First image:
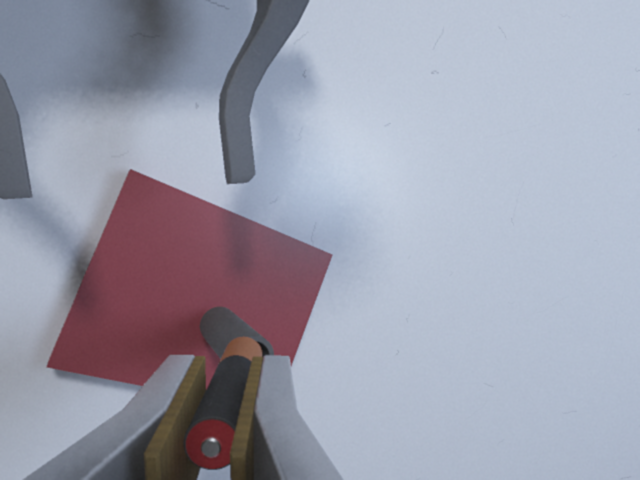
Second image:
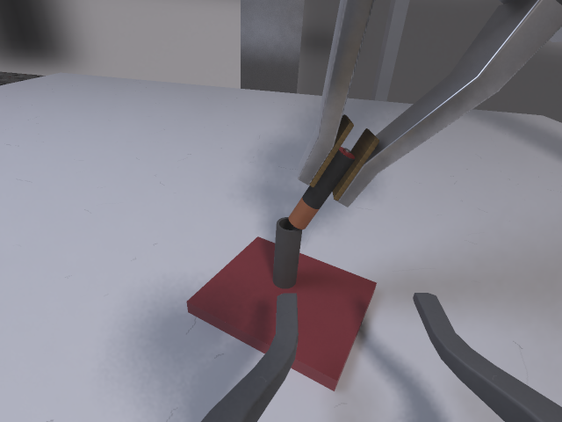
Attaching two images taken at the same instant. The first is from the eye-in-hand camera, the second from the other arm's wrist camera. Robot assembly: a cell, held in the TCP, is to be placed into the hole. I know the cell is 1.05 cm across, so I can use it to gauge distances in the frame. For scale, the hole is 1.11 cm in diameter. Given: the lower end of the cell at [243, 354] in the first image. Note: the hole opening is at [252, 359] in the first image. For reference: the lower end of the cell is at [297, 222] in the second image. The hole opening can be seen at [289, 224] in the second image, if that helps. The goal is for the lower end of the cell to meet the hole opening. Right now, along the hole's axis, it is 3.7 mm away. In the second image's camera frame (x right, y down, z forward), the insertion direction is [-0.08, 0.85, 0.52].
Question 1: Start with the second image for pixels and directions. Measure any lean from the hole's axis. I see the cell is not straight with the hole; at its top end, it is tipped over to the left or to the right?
It is tipped to the right.
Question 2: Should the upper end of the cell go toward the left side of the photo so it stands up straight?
Yes
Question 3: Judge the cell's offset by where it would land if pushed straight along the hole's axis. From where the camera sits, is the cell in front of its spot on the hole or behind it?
in front
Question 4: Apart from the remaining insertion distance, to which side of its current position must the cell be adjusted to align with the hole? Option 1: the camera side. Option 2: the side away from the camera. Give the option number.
2
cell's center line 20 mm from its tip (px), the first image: [232, 385]
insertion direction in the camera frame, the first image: [-0.46, -0.09, 0.88]
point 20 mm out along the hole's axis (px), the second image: [292, 190]
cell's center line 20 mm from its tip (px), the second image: [317, 193]
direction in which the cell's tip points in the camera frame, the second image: [-0.49, 0.74, 0.46]
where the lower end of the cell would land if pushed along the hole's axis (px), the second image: [296, 228]
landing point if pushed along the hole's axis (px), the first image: [239, 349]
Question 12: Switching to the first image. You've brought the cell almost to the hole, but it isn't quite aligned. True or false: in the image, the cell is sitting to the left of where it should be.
True
